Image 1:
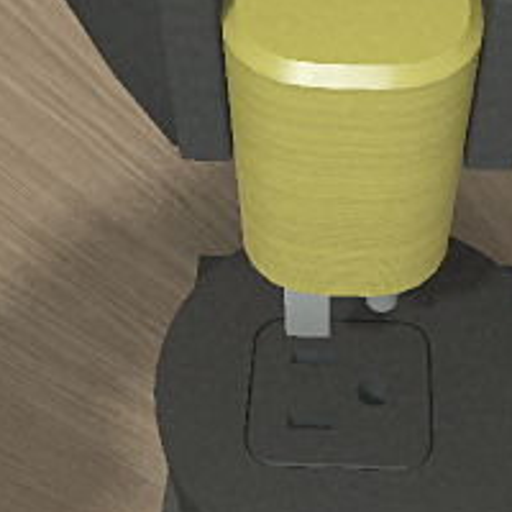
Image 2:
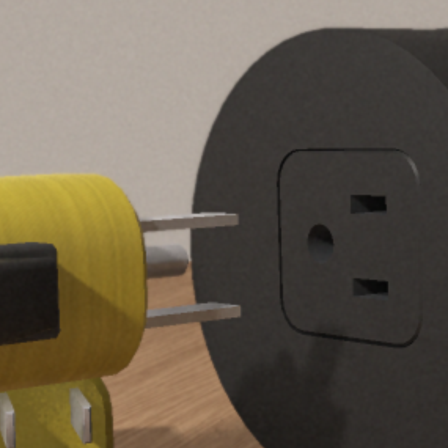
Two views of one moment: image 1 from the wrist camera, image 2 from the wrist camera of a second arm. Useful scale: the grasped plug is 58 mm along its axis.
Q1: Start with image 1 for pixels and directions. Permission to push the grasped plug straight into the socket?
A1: Yes. It's lined up and straight, so guide it straight in.

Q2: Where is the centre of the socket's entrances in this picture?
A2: [340, 389]

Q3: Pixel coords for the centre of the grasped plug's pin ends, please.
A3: [343, 299]

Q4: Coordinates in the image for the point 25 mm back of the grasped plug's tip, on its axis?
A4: [346, 192]

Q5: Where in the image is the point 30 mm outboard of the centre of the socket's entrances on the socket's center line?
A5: [343, 290]

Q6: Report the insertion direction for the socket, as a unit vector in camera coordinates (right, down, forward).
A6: [-0.01, 0.62, 0.79]

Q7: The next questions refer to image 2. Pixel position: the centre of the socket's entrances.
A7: [346, 245]

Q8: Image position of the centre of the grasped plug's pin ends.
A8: [205, 261]

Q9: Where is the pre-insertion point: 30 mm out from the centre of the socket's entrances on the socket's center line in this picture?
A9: [188, 261]

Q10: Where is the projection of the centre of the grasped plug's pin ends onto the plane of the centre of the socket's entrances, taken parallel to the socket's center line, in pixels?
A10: [346, 247]

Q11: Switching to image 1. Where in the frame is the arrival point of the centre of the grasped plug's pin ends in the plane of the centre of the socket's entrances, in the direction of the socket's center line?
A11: [340, 387]
